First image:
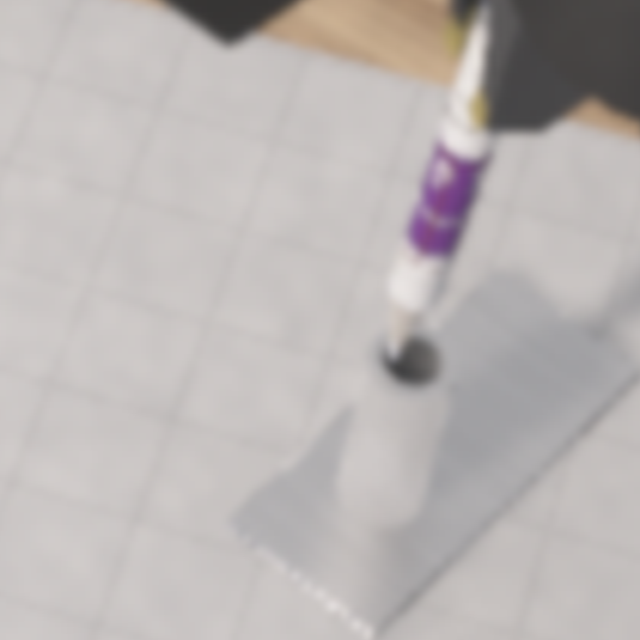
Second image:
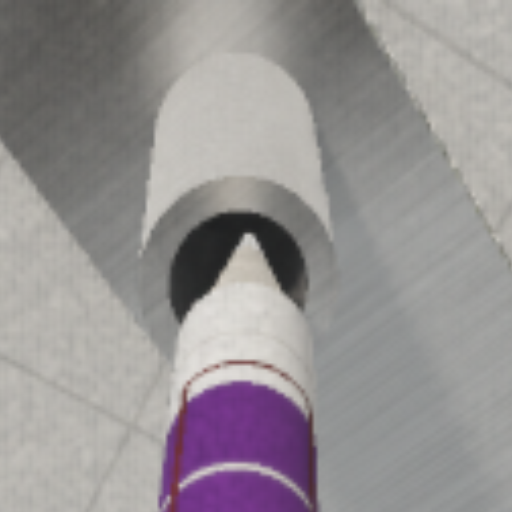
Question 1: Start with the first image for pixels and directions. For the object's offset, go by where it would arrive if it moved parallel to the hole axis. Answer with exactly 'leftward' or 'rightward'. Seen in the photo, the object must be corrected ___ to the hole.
rightward
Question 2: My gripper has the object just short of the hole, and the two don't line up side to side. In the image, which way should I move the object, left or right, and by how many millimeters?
Right, 3.9 mm
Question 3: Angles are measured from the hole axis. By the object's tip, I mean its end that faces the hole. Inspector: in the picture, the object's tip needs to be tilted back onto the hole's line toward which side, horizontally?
Right
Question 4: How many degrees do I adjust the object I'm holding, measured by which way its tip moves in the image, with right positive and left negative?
4°
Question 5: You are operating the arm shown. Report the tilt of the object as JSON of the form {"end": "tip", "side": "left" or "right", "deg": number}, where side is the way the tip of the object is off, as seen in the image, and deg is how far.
{"end": "tip", "side": "left", "deg": 4}
